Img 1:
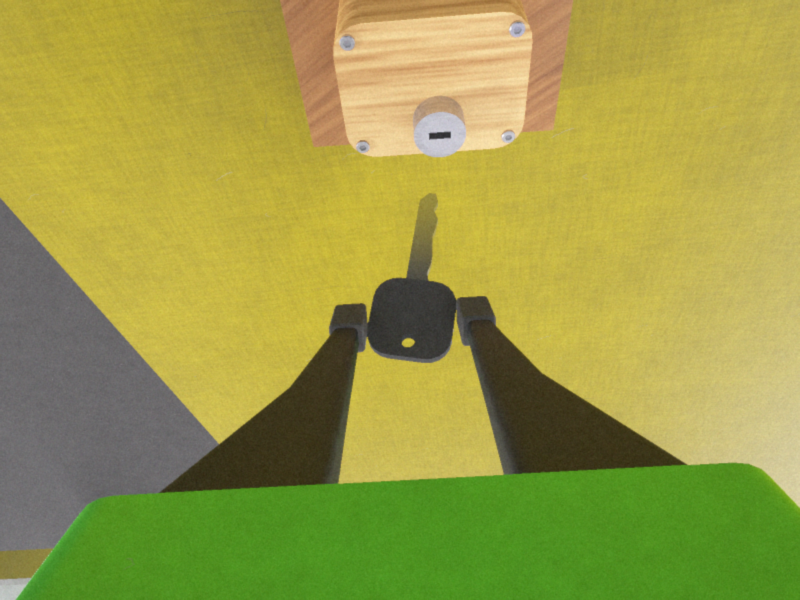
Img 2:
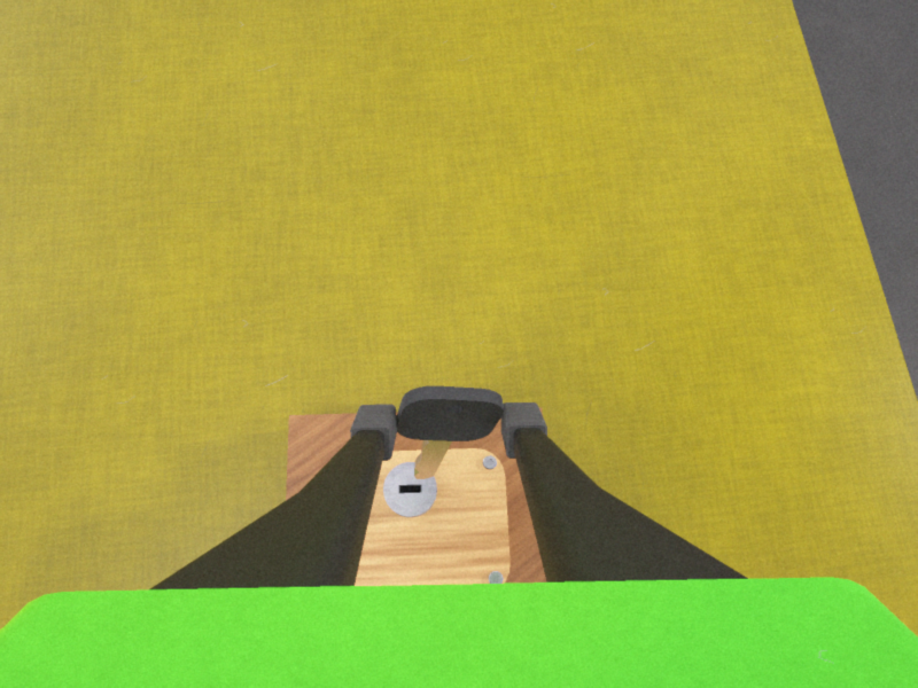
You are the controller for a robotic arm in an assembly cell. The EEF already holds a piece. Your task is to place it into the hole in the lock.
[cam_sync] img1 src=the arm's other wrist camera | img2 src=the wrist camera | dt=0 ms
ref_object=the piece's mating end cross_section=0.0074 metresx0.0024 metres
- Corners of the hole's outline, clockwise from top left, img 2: (398, 485), (421, 484), (421, 492), (398, 493)
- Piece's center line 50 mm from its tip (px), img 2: (453, 405)
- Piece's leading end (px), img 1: (432, 195)
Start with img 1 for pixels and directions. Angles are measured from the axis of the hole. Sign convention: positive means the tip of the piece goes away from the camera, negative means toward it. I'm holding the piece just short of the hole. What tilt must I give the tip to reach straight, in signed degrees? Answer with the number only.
14
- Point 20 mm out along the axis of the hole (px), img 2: (407, 484)
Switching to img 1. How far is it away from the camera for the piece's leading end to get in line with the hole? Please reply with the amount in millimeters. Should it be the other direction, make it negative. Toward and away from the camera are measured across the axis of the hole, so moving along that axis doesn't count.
-1
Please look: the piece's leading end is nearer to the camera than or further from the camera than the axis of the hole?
Further
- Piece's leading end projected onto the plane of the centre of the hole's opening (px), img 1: (428, 139)
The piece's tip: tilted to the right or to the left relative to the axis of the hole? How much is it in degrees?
Right, 11°
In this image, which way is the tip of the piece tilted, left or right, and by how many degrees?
Right, 11 degrees
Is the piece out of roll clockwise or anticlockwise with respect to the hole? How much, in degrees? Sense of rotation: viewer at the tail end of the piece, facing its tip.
Clockwise, 1°
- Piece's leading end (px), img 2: (419, 475)
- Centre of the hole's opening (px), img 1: (439, 135)
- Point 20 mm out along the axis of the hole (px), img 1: (443, 170)
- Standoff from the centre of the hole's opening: 31 mm
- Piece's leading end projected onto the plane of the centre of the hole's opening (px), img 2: (421, 483)
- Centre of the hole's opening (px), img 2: (410, 488)
